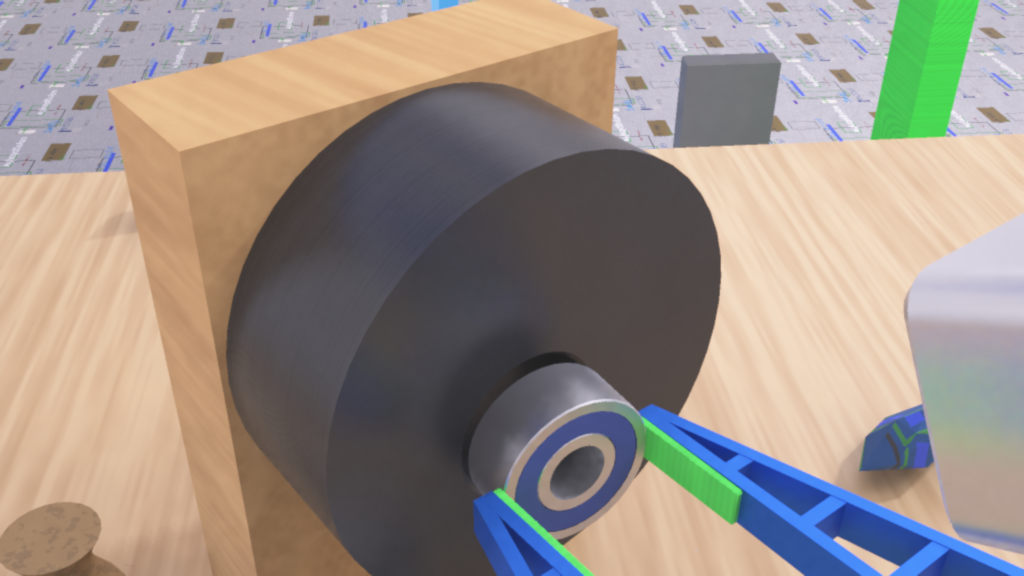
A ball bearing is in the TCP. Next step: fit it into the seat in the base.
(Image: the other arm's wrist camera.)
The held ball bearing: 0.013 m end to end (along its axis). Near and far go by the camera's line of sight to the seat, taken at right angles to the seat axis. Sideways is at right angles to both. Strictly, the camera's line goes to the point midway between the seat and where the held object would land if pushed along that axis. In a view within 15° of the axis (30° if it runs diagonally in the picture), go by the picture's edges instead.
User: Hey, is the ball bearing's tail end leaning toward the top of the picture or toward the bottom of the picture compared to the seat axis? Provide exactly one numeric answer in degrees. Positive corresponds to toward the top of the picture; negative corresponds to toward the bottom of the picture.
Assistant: -5

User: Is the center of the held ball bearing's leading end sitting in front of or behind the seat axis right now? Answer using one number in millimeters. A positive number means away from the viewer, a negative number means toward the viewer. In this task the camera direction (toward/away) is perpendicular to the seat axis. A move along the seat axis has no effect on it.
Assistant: -6.1

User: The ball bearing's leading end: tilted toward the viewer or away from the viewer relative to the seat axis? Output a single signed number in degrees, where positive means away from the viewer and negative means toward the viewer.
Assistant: 5

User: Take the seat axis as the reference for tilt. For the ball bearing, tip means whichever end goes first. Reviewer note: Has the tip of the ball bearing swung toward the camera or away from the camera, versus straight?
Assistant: The tip has swung 5° away from the camera.
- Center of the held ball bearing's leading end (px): [540, 433]
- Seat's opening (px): [529, 425]
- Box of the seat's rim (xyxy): [464, 355, 589, 493]
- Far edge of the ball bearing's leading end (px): [578, 466]
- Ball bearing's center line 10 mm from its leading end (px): [569, 464]
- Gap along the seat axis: 7.7 mm
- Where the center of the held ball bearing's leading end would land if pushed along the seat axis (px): [516, 413]
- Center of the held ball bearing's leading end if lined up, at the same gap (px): [553, 446]
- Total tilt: 7°
